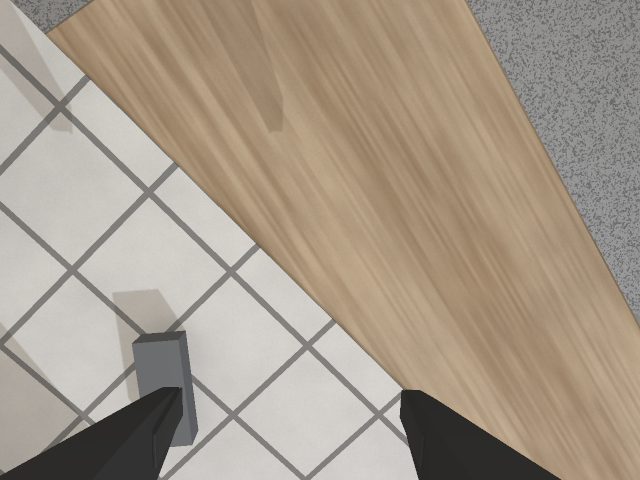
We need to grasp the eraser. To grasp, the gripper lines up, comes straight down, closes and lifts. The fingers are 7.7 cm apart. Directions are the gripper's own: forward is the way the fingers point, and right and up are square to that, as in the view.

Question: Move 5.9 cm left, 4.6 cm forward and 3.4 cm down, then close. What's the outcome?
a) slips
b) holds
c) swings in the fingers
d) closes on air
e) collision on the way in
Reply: b

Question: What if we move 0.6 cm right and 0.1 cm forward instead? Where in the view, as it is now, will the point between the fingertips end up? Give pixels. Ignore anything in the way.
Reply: (310, 401)

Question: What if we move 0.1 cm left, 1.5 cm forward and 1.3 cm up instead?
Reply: (292, 350)

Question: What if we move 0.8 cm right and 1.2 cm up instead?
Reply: (315, 371)

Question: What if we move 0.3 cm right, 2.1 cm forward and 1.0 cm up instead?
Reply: (302, 350)
